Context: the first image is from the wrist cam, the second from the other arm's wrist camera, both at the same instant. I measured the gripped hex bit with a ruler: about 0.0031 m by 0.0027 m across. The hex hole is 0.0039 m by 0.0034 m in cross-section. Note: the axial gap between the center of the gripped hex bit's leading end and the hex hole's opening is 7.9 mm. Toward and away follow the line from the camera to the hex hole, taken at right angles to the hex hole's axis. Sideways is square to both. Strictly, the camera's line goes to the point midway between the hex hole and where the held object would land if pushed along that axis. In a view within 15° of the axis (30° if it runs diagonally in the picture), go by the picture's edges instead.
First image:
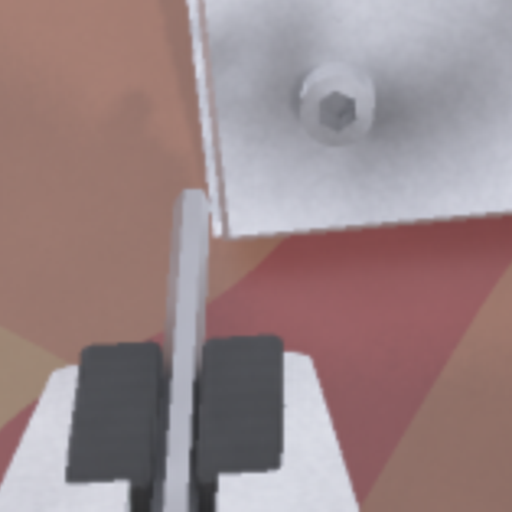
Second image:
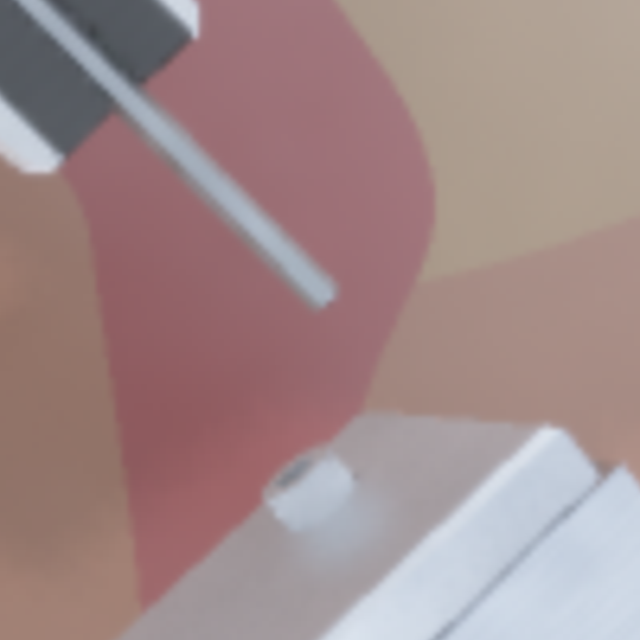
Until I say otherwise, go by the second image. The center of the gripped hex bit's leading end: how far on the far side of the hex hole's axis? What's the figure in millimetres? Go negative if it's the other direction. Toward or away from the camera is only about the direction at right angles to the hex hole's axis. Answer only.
7.1
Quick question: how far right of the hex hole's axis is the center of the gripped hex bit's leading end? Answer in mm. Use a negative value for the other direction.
11.1
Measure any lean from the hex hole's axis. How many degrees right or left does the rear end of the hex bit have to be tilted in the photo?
6° right.
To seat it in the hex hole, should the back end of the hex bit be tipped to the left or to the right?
right
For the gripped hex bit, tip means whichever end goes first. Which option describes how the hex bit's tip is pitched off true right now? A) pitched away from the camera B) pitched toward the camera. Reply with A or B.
B
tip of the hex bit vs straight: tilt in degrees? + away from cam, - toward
-7°
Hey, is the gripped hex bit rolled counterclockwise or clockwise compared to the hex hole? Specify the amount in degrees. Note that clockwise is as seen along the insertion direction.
Counterclockwise, 19 deg
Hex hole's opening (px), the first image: [336, 111]
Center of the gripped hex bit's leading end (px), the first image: [192, 201]
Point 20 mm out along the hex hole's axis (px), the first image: [327, 201]
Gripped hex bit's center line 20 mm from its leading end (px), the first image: [184, 338]
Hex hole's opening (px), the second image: [295, 472]
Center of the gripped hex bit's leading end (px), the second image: [327, 300]
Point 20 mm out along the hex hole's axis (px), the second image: [138, 286]
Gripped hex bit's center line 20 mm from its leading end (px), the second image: [155, 127]
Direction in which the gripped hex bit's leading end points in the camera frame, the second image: [0.66, 0.70, 0.28]
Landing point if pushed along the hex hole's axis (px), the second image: [385, 371]
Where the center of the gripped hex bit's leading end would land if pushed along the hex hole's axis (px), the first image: [201, 166]
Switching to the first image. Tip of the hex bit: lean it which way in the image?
Right
